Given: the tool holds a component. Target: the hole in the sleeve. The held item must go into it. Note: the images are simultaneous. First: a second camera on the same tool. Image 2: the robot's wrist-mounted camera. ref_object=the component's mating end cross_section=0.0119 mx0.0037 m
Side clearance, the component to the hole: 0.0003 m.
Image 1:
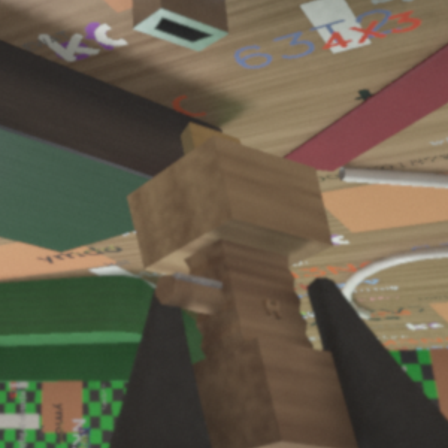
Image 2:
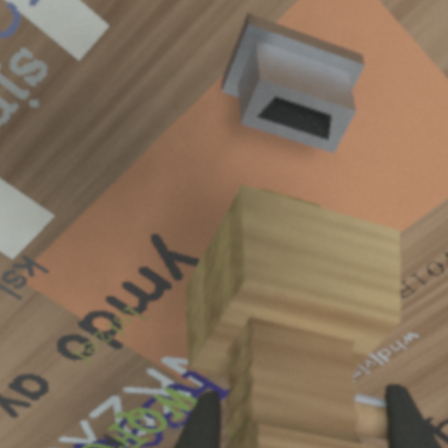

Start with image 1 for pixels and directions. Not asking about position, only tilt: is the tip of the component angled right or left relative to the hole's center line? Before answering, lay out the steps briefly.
Tip at [207, 135]
50 mm back along its center line: [274, 421]
If it were straight, that would be at [232, 429]
The difference has a component of 40.9 px right
At about 7.18 px/mm, that's 40.9 / 7.18 = 5.7 mm
Its back end leans asin(5.7 / 50) = 7° that way, so its tip points left
So: left
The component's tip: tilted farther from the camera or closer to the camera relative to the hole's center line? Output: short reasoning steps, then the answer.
If it were straight, the component would be seen about 66° from end-on
It's seen about 58° from end-on
Its back end leans 66 - 58 = 8° closer to the camera, so its tip points farther from the camera
So: farther
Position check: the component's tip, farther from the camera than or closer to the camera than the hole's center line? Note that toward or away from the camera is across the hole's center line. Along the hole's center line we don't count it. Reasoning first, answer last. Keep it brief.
Image 1: tip at [207, 135], hole at [180, 31]
Image 2: tip at [286, 204], hole at [298, 117]
Let g be the gap along the axis, d the offset away from image 1's camera, and s the offset to the right in image 1
s ≈ 3.2 mm
In image 1 it looks 19.1 mm out along the axis: 0.86 g + 0.52 d - 0.01 s = 19.1
In image 2 it looks 11.0 mm out along the axis: 0.54 g - 0.82 d + 0.19 s = 11.0
Solving: g = 21.4 mm, d = 1.4 mm
So: farther
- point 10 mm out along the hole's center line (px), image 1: [184, 77]
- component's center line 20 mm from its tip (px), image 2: [289, 320]
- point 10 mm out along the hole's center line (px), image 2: [303, 156]
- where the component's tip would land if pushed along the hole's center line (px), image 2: [275, 117]
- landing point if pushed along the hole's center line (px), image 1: [198, 33]
